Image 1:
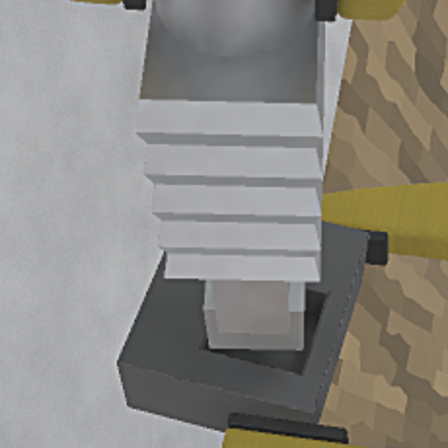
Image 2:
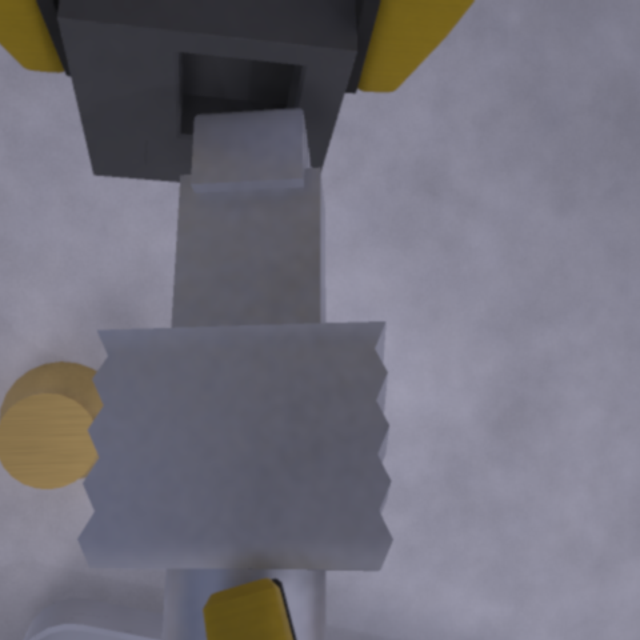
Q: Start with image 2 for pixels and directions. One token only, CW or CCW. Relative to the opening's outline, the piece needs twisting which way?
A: CW

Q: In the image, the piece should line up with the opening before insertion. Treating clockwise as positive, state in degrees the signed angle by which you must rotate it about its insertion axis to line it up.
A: +14°

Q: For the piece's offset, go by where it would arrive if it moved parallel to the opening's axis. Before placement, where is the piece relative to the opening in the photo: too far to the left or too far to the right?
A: It's too far to the right.

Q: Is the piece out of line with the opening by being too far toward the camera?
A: No

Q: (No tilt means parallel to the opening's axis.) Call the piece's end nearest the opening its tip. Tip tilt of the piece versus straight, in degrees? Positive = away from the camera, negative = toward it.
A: -2°

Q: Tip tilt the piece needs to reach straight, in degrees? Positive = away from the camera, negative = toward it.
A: +2°
